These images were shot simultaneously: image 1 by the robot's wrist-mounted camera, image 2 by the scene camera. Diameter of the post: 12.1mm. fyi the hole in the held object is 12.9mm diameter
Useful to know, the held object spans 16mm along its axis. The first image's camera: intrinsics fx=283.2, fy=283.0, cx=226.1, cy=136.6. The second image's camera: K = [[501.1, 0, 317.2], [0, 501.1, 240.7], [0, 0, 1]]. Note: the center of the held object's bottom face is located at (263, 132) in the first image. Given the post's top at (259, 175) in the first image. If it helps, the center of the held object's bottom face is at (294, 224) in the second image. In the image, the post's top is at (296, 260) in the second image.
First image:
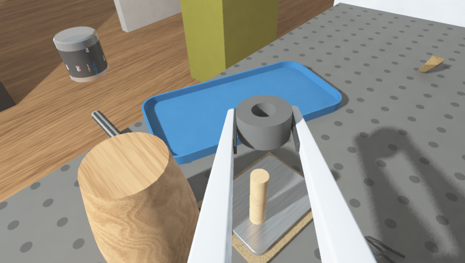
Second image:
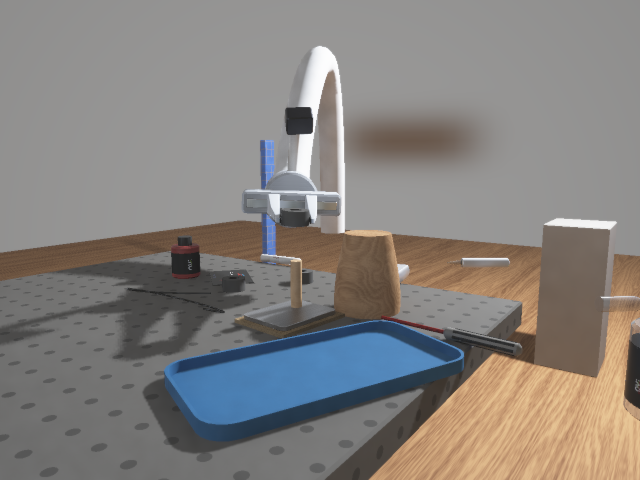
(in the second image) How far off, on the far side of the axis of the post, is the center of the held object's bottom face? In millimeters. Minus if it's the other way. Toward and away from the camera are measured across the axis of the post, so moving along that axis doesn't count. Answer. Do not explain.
+0.8
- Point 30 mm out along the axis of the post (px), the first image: (261, 142)
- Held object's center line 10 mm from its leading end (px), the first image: (263, 118)
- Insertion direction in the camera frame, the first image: [0.04, 0.73, 0.68]
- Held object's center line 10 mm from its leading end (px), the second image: (295, 215)
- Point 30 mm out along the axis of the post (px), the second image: (295, 232)
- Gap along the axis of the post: 37.9 mm
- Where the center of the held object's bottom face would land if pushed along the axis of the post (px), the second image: (295, 260)
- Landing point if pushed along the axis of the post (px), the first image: (261, 176)
